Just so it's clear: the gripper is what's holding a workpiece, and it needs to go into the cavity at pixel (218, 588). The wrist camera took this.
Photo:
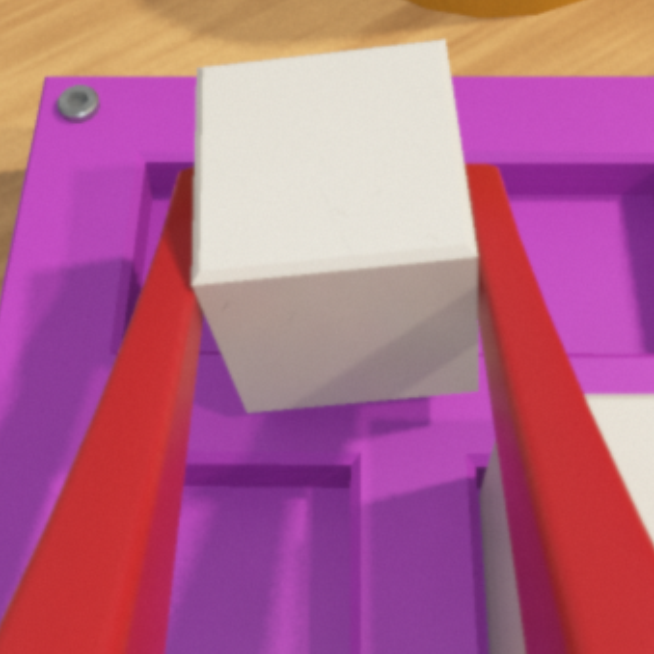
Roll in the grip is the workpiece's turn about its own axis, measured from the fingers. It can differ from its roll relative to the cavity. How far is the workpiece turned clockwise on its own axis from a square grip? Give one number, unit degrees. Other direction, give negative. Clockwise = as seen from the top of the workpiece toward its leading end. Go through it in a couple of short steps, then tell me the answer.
Across its leading end, its midline runs from [254, 313] to [456, 293]
Square in the fingers, that would run from [254, 308] to [457, 297]
So it's rolled about 3° anticlockwise
Final answer: -3
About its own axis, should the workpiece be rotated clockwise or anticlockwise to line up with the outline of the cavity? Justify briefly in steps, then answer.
Across its leading end, its midline runs from [254, 313] to [456, 293]
Matched to the cavity, that would run from [254, 307] to [457, 299]
So it's rolled about 4° anticlockwise
Final answer: Clockwise
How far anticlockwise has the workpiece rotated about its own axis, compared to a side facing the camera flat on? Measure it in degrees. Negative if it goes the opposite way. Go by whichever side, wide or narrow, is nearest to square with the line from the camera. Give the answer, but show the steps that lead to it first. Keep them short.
Across its leading end, its midline runs from [254, 313] to [456, 293]
Square to the camera, that would run from [255, 322] to [455, 283]
So it's rolled about 6° clockwise
Final answer: -6
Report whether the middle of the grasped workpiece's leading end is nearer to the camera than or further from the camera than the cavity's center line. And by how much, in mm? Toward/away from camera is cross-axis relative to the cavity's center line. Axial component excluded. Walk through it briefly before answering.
Leading end at [355, 303], cavity at [218, 588]
Gap along the axis ≈ 4.3 mm
Pushed straight in, it lands at [354, 321]
Its miss has a component of 246.6 px further from the camera
Scale that way ≈ 9.16 px/mm
Offset = 246.6 / 9.16 = 26.9 mm
Final answer: 26.9 mm further
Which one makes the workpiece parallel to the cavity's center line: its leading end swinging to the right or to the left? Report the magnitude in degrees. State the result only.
6° left
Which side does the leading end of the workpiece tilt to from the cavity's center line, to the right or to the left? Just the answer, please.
Right
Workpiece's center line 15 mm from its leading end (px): [340, 230]
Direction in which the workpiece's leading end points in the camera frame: [0.12, 0.57, 0.81]
